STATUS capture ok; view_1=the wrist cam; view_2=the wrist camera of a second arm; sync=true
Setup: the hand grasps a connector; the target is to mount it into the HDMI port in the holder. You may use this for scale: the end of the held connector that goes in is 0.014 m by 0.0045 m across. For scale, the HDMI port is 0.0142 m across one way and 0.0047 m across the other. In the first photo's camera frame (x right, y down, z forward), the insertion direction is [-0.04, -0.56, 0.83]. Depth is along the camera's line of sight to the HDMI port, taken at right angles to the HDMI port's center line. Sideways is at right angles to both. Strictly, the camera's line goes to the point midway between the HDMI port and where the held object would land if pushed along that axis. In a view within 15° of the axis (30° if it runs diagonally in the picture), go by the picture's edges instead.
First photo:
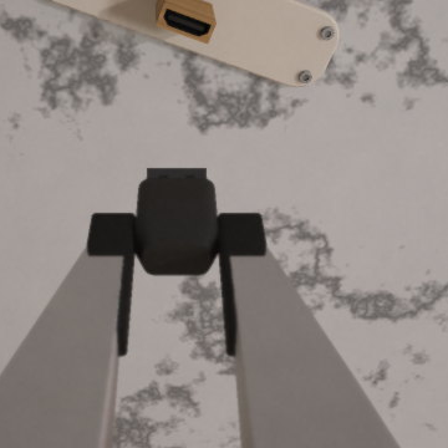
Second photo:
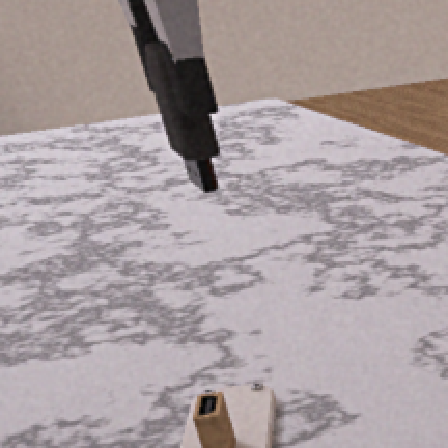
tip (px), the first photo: x=176, y=175
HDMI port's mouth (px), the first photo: x=186, y=23
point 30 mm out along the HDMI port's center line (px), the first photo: x=191, y=62
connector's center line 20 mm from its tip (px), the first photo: x=176, y=220
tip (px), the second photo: x=205, y=185
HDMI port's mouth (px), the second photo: x=208, y=404
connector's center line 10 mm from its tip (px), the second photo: x=194, y=148
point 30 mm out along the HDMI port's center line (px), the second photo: x=179, y=311
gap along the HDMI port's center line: 64.2 mm
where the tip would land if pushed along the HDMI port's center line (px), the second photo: x=262, y=397
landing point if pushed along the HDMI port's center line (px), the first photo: x=169, y=70

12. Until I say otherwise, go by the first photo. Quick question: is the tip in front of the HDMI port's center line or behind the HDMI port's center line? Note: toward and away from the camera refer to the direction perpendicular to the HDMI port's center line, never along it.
behind

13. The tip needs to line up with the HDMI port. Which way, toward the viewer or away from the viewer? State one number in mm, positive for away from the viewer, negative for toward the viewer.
-14.1

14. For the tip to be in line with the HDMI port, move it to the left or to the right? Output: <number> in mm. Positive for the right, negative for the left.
6.6

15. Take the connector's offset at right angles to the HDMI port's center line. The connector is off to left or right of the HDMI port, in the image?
Left

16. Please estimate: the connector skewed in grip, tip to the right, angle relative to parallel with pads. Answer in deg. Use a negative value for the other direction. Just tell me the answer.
0

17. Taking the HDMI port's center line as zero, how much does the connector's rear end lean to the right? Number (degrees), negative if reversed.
-2

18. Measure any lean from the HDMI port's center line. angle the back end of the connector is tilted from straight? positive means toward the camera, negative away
+2°

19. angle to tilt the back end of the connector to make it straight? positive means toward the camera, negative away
-2°

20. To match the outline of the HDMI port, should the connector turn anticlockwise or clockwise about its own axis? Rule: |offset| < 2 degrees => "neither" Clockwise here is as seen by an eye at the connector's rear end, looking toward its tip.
clockwise

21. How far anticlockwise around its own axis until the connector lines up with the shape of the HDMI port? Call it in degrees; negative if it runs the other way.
-21

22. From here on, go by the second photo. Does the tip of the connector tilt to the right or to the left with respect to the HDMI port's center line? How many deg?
1 degree right
